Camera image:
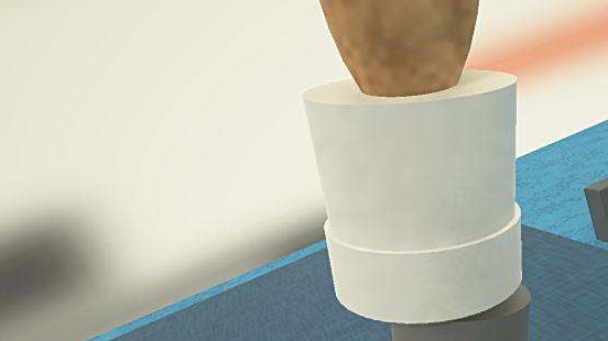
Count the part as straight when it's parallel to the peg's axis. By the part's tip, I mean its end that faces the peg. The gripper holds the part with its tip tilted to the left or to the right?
The tip is tilted to the right.
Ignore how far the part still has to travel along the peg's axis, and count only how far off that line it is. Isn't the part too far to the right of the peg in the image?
No
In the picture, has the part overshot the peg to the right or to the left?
It has overshot to the left.
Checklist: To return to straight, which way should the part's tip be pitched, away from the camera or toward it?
The tip should be pitched 5° toward the camera.
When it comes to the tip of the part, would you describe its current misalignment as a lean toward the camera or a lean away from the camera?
Away
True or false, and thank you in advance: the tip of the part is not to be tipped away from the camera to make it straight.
True
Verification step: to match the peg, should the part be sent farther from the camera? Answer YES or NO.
NO
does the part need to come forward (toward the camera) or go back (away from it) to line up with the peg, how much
forward, 1.4 mm
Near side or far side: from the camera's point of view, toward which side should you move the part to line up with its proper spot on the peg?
Near side
